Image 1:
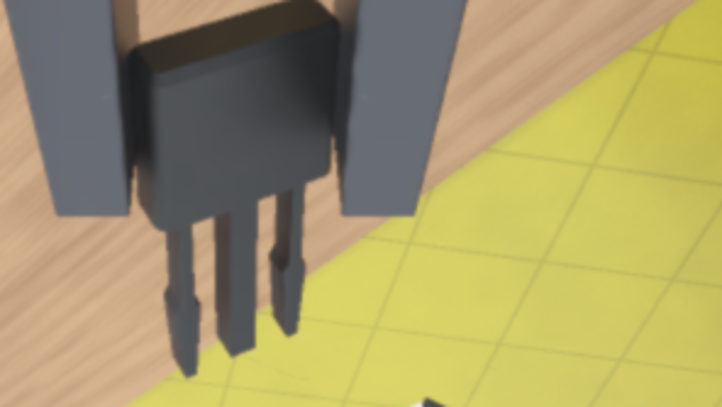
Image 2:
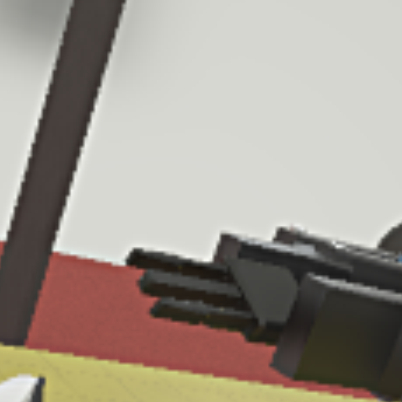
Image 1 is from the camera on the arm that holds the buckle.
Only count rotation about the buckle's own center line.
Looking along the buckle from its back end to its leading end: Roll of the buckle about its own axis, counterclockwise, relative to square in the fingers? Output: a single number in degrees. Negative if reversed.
+27

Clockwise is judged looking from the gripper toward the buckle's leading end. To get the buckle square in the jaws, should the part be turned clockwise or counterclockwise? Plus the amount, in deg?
clockwise, 27°
